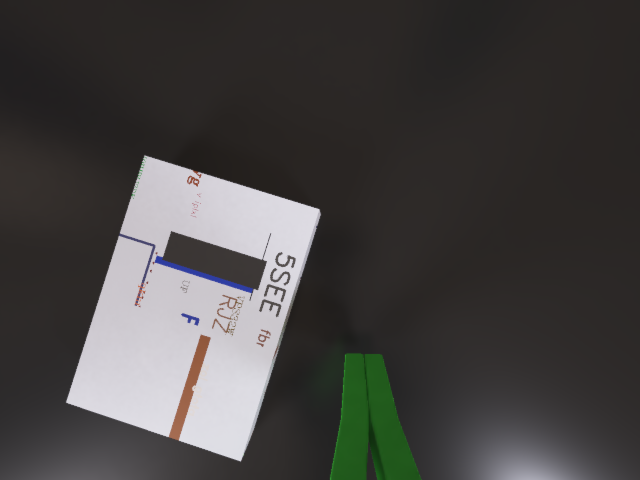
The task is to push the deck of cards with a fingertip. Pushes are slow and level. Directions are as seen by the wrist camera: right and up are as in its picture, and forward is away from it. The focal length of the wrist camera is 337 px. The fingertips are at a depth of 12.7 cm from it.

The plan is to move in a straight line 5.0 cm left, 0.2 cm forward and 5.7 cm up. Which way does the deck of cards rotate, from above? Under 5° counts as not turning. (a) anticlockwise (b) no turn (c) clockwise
a
